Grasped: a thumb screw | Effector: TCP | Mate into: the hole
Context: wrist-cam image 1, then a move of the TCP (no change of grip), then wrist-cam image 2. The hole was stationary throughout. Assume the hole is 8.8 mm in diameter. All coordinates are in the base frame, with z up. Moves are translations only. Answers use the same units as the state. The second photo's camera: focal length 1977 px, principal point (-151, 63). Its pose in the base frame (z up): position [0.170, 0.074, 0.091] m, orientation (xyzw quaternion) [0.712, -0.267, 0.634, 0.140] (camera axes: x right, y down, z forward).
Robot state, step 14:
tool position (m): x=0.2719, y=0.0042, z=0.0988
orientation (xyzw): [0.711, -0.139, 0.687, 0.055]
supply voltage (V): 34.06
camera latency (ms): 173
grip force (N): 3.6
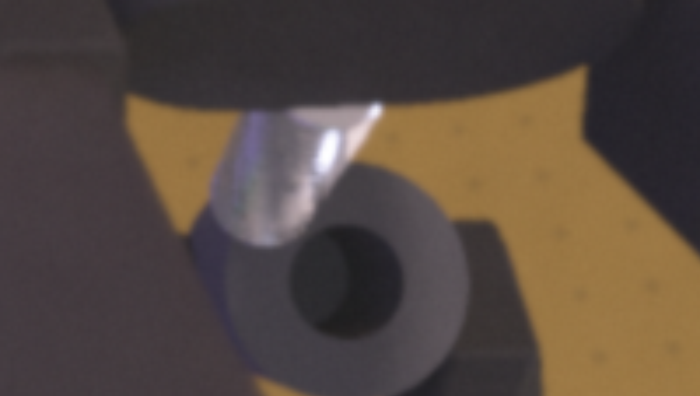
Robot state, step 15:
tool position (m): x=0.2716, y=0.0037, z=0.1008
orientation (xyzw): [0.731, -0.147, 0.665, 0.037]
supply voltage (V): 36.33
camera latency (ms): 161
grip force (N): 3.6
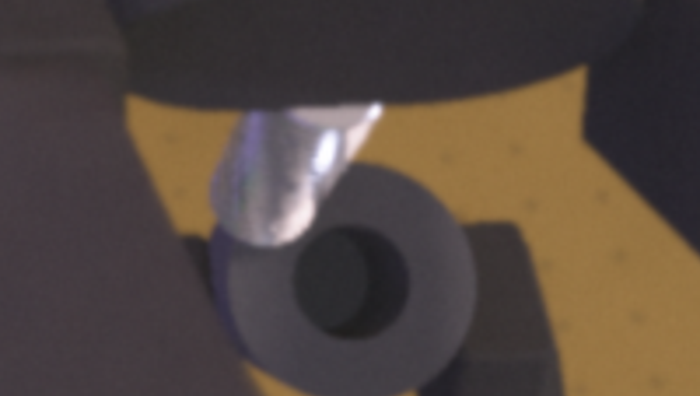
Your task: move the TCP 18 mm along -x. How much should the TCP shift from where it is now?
x=-0.0180, y=0.0000, z=0.0000

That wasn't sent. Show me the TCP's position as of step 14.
x=0.2719, y=0.0042, z=0.0988
